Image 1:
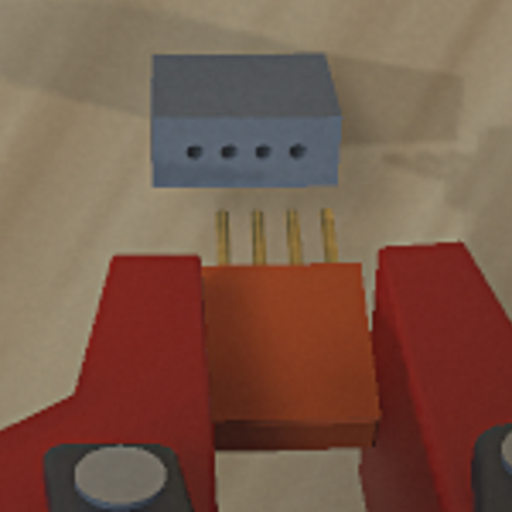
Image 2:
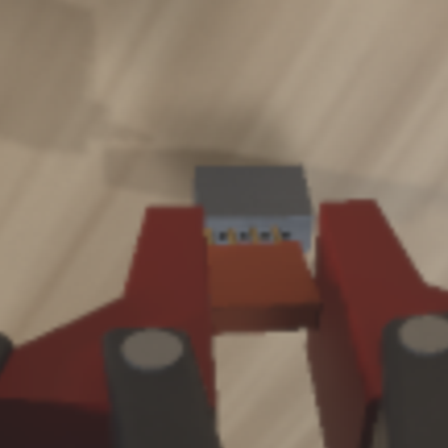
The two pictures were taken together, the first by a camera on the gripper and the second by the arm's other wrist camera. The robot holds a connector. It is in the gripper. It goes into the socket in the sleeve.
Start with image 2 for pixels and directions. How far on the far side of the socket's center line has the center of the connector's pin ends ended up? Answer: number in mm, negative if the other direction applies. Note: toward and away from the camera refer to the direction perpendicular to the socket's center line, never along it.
-4
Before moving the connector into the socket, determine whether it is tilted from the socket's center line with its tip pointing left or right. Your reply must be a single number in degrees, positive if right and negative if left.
-3.1
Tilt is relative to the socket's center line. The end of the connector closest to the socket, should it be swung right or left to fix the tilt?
It should be swung right.
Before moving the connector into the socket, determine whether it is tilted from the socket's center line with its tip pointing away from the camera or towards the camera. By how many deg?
13.2 degrees away
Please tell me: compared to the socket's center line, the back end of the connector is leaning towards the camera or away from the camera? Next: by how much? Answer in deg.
13.2 degrees towards
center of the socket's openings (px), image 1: x=246, y=153
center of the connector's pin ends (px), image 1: x=274, y=214
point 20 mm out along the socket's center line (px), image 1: x=268, y=300
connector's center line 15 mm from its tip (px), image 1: x=285, y=364
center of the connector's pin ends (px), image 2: x=241, y=230
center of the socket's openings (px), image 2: x=254, y=236
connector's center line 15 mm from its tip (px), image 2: x=256, y=289
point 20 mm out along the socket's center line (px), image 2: x=269, y=348
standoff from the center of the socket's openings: 3 mm
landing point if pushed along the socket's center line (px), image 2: x=239, y=214
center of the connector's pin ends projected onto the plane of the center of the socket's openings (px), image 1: x=270, y=192
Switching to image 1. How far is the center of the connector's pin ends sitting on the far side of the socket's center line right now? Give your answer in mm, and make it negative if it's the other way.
4
